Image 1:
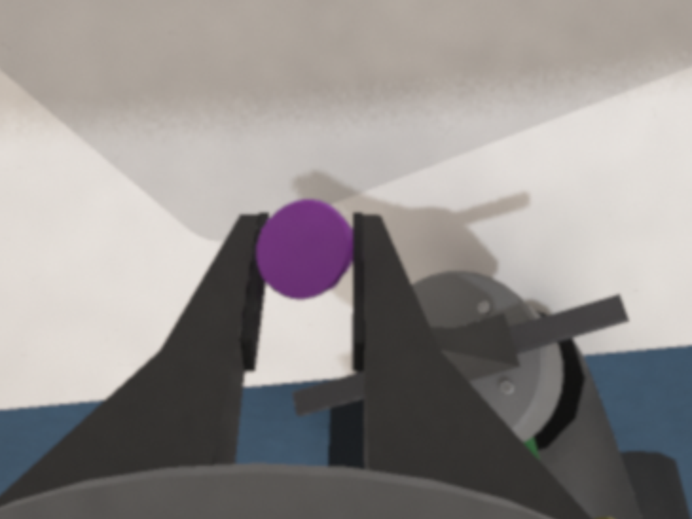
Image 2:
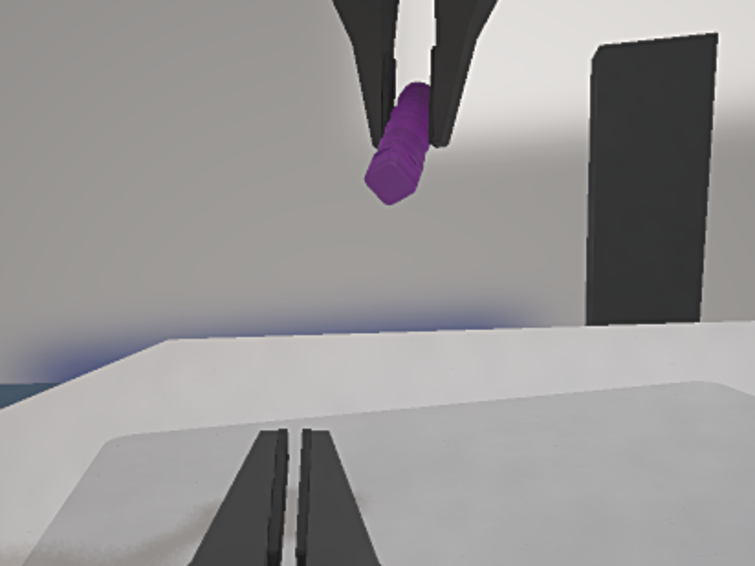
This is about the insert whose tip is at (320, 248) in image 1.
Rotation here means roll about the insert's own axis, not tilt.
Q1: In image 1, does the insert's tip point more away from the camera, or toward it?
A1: Away
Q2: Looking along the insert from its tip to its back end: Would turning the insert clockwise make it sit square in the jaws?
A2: Yes
